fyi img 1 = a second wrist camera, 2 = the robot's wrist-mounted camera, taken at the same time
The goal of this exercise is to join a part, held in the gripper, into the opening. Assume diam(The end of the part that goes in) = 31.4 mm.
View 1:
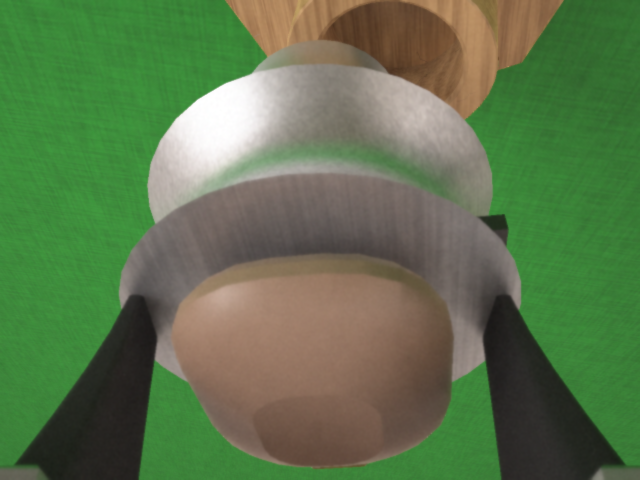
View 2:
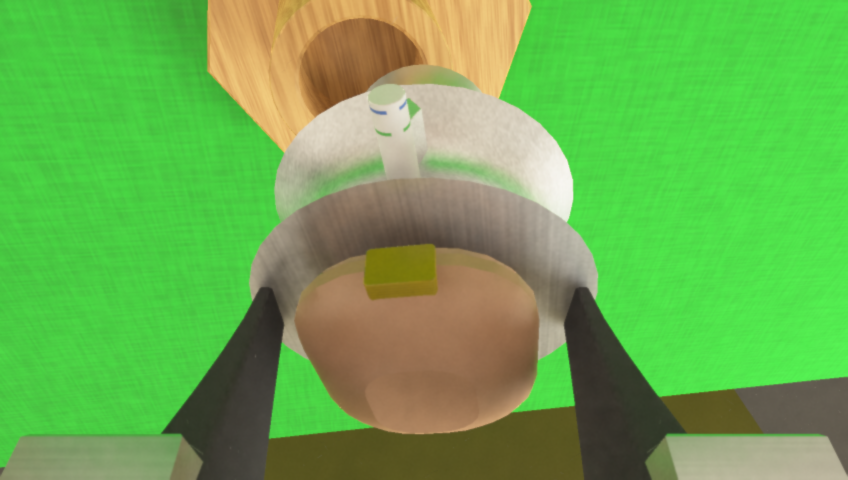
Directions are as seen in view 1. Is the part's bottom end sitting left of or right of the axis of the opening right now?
left

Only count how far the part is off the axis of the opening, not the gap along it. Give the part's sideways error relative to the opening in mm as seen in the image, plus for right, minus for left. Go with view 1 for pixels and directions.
-13.0 mm

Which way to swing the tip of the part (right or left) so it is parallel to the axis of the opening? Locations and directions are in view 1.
right

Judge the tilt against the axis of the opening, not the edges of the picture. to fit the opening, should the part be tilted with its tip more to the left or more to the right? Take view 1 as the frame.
right

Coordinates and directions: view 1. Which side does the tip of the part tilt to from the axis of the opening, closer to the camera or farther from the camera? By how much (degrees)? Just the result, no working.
farther, 7.9°

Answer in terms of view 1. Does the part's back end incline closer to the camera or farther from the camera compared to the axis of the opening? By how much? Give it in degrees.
closer, 7.9°

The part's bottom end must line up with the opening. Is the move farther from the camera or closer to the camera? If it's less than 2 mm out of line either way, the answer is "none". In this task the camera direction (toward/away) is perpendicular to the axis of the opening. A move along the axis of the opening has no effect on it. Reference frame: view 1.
none

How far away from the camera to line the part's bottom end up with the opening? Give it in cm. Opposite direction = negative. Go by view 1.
0.15
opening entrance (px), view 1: (389, 68)
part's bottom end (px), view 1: (320, 106)
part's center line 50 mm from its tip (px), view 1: (320, 306)
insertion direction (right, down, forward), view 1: [0.15, -0.81, 0.57]
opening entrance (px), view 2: (363, 84)
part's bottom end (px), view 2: (423, 122)
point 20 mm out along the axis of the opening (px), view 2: (369, 122)
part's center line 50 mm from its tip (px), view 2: (423, 294)
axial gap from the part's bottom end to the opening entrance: 1.68 cm
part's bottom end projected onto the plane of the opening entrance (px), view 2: (414, 90)
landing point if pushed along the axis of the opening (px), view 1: (331, 52)

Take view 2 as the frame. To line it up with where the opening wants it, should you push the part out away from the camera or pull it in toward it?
Pull in

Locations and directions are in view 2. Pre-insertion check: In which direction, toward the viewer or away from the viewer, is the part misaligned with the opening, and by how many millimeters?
Away from the viewer, 4.7 mm
